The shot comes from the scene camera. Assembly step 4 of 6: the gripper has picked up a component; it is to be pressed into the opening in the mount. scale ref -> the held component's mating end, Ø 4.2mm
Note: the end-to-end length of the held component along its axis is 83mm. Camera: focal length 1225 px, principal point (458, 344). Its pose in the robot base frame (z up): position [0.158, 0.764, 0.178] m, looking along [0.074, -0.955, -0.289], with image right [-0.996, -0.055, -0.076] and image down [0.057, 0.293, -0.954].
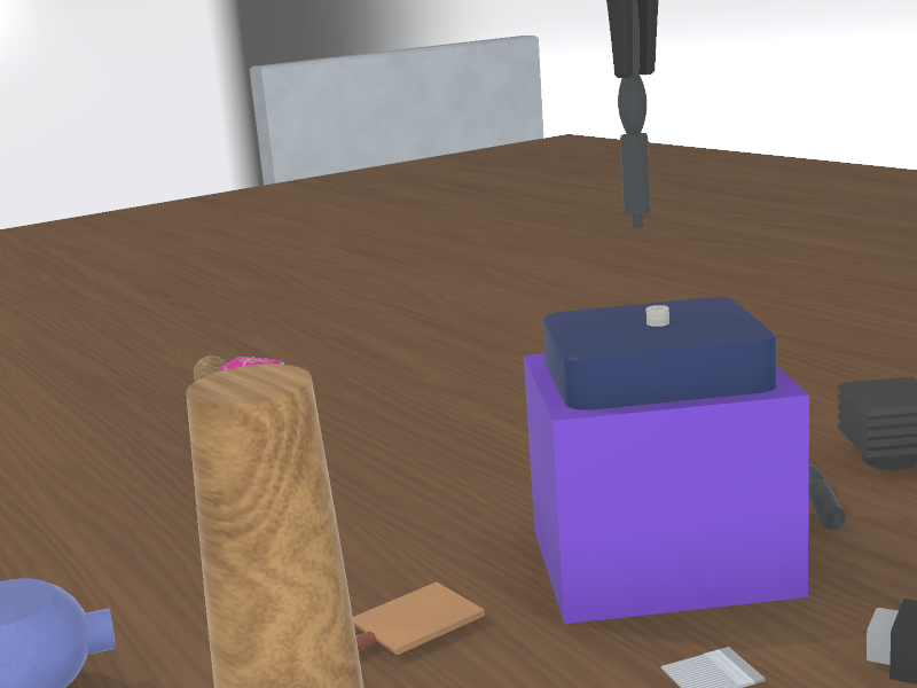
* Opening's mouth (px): (657, 308)
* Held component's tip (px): (637, 226)
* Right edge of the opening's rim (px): (663, 308)
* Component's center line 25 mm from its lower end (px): (634, 159)
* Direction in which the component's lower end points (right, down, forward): [0.08, 0.96, 0.28]
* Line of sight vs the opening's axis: 74 deg
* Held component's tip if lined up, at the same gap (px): (655, 229)
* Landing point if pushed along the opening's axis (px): (640, 304)

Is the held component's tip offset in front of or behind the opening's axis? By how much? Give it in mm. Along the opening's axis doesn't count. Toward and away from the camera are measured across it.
6 mm behind

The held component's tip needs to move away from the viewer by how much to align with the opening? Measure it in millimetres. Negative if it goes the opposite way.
-6

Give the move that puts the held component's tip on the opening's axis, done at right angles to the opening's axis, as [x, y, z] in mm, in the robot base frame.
[-5.7, 6.5, 0.0]

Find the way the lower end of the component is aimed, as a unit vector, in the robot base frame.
[-0.01, 0.01, -1.00]

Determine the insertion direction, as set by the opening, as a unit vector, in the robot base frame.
[0.00, 0.00, -1.00]

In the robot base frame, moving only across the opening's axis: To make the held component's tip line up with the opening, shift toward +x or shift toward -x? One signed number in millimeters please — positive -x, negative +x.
6
